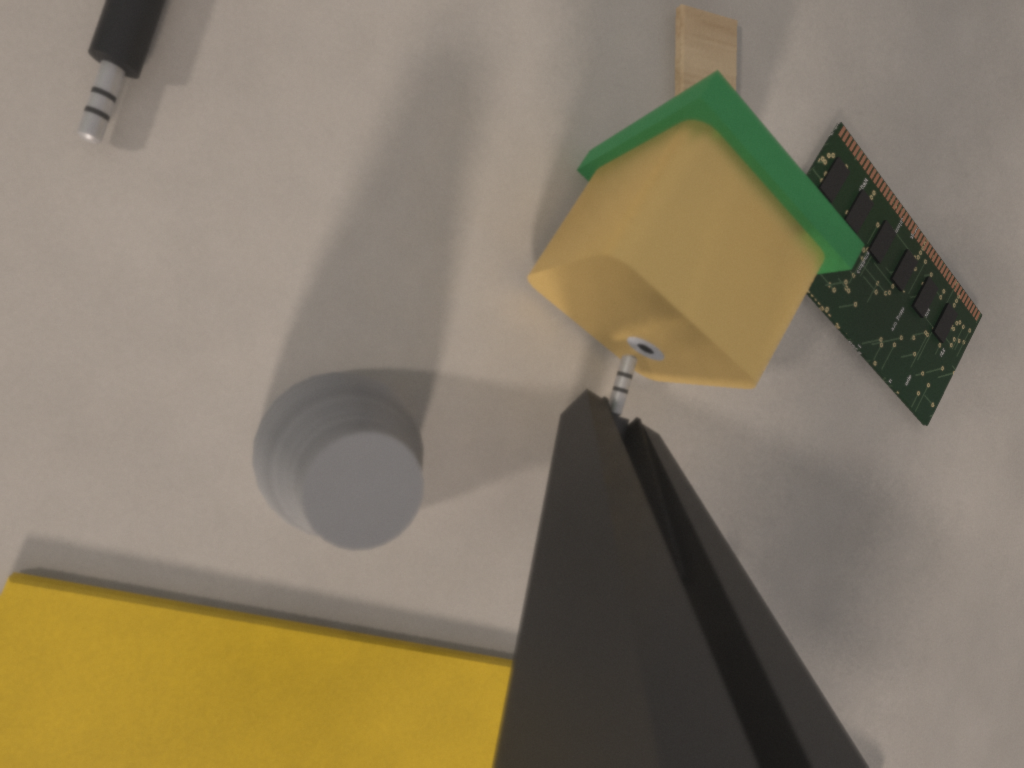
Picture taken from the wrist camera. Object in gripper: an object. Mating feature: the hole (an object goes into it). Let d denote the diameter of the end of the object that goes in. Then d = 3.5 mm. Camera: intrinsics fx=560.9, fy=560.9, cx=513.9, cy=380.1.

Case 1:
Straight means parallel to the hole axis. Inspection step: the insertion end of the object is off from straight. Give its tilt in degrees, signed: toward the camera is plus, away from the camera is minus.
11°
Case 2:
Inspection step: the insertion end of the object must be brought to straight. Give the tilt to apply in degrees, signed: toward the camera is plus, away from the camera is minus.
-11°
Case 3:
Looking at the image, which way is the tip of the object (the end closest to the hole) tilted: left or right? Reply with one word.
left
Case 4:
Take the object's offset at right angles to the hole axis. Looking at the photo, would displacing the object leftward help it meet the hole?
No
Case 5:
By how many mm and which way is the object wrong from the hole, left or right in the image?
2 mm left
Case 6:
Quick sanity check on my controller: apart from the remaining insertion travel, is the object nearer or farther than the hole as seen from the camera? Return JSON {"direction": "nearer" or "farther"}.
{"direction": "farther"}
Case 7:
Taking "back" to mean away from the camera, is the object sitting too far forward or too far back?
too far back
